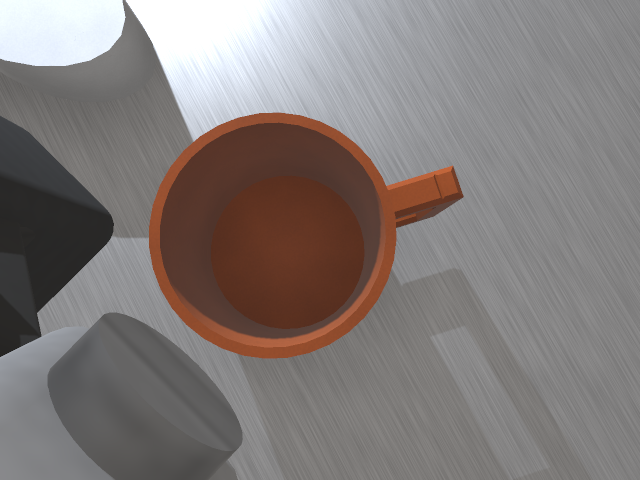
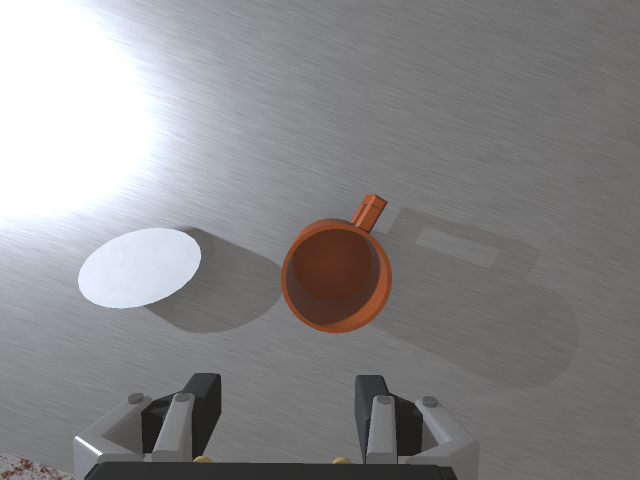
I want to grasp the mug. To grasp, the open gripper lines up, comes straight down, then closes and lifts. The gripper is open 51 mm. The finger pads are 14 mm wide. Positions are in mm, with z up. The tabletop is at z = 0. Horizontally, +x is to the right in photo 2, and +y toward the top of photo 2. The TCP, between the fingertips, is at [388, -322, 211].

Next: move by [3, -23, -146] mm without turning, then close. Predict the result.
A finger hits the mug on the way in.

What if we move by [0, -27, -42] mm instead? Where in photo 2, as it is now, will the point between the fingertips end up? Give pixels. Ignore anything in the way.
[295, 403]

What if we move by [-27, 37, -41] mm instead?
[238, 277]
